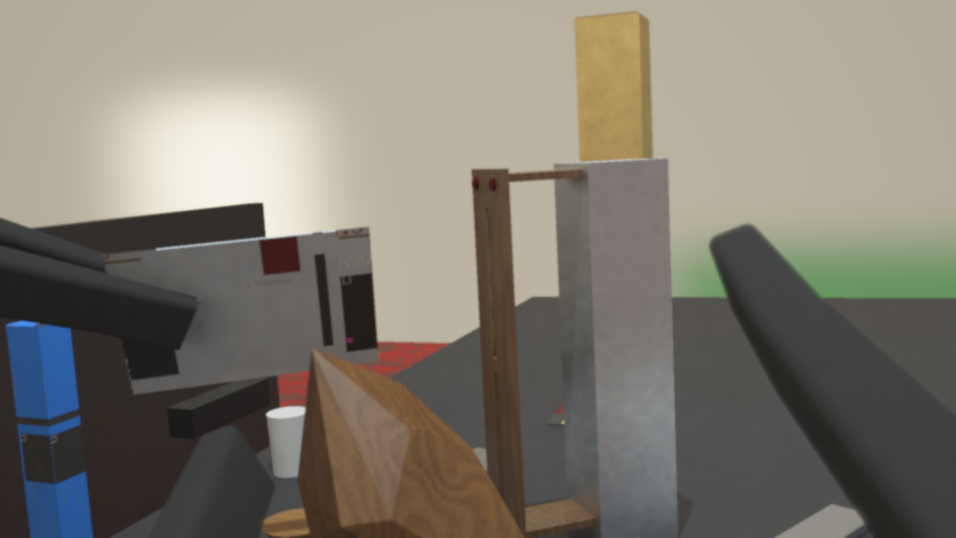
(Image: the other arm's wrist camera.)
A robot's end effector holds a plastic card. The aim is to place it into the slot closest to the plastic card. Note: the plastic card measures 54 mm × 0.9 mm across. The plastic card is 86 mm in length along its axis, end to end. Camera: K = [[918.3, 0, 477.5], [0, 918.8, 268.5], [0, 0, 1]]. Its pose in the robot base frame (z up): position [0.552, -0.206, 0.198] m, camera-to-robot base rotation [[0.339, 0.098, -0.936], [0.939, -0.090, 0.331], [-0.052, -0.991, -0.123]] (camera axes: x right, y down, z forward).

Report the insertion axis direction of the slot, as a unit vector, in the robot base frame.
[0.00, 1.00, 0.00]
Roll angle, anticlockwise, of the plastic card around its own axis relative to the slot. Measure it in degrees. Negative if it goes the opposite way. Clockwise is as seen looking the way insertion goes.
-20.0
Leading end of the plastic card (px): [374, 296]
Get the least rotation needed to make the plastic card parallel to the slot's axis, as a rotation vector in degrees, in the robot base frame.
[-2, 0, 8]
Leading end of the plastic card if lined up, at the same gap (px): [373, 296]
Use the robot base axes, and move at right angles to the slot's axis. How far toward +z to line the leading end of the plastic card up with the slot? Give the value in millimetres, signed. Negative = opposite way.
0.0
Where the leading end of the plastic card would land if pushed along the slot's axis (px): [491, 284]
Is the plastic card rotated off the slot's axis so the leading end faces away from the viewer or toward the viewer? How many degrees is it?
Toward, 8.0°
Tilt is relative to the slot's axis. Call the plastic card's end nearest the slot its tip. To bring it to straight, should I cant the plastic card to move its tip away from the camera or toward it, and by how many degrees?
Tip away from the camera, 8.0°
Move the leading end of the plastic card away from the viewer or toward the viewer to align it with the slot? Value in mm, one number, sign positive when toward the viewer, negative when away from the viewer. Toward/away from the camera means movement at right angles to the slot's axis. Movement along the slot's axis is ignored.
-1.3
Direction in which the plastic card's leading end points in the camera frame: [0.97, -0.11, 0.20]
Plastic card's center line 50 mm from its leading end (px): [229, 314]
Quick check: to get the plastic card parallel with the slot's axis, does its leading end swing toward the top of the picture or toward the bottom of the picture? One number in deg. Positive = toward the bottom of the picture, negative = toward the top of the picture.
1.0
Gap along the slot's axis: 44.5 mm
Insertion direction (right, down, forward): [0.94, -0.09, 0.33]
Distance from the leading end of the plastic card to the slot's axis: 1.3 mm
